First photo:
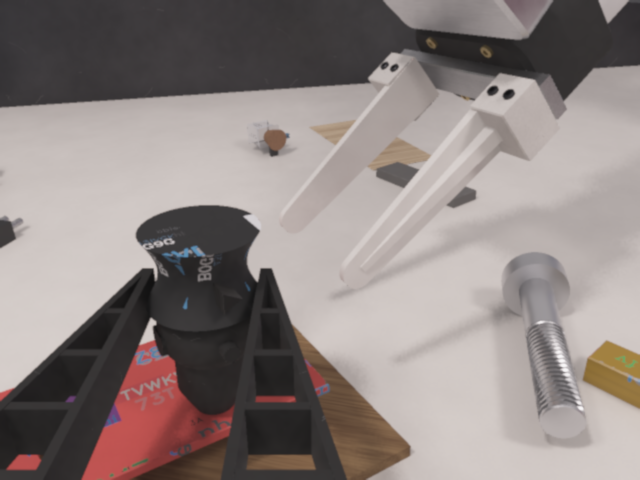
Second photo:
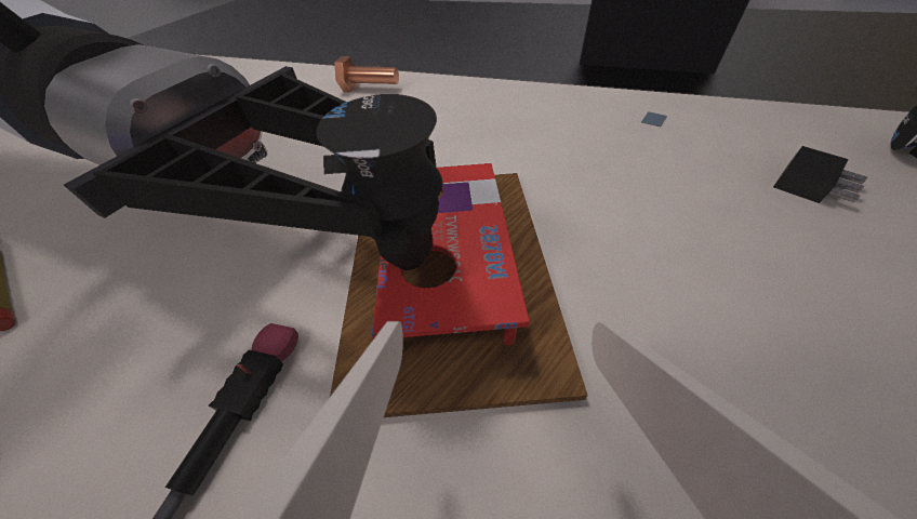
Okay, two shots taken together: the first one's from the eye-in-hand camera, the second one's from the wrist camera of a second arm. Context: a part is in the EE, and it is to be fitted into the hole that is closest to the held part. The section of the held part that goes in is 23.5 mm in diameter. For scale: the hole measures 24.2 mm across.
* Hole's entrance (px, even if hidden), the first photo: (218, 382)
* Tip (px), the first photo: (215, 400)
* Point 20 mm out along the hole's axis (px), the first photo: (212, 336)
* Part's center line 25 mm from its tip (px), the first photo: (209, 340)
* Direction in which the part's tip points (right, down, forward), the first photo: [-0.01, 0.90, 0.44]
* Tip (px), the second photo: (409, 258)
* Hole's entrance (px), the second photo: (428, 265)
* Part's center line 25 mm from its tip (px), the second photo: (399, 217)
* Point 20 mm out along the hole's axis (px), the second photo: (423, 232)
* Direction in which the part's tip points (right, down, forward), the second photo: [0.04, 0.63, 0.78]
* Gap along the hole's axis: 0.5 mm
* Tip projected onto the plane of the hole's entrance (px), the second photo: (409, 258)
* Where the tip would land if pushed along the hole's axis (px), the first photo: (215, 401)
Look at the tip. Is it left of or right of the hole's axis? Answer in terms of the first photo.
Left
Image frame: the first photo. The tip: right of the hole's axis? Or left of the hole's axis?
Left
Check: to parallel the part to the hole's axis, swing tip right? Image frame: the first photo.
Yes
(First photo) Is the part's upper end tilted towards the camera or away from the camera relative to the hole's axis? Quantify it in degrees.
1° away
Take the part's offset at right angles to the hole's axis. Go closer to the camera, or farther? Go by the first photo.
Farther.
